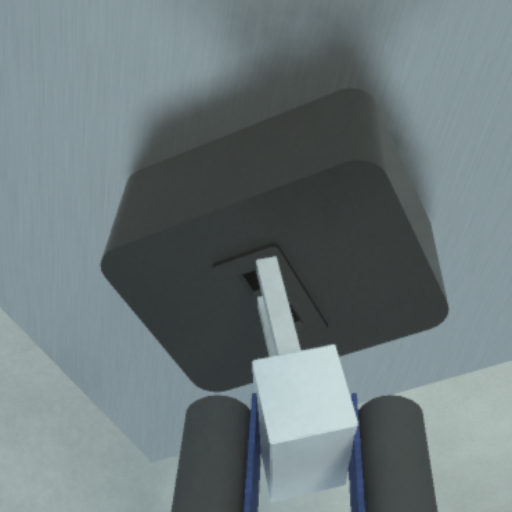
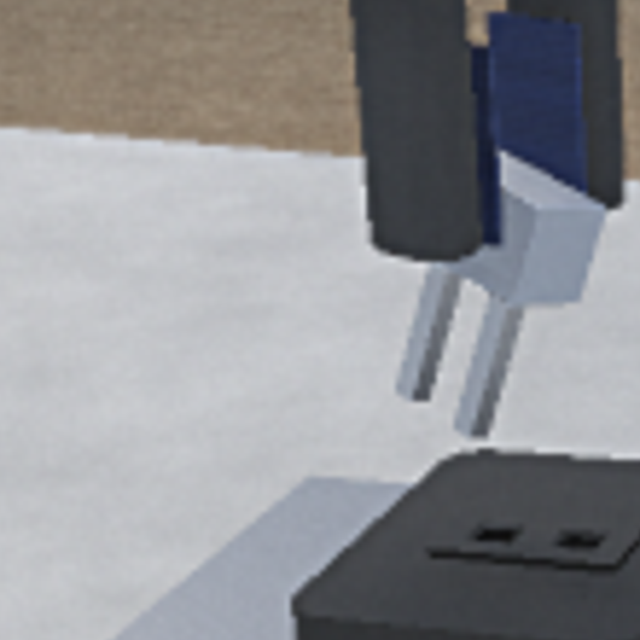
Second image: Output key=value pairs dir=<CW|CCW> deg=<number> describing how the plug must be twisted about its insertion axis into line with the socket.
dir=CCW deg=24

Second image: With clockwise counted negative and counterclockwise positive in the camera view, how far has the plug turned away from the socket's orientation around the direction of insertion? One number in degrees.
-24°

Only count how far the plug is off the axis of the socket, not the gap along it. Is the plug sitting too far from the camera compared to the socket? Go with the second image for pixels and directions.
Yes

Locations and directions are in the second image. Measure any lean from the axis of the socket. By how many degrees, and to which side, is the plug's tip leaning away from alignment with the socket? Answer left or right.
19 degrees, left

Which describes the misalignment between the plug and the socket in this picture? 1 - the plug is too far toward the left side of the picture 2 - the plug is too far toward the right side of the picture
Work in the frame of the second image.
1

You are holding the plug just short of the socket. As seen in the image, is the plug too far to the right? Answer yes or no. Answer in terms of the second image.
No

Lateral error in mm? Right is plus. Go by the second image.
-12.0 mm
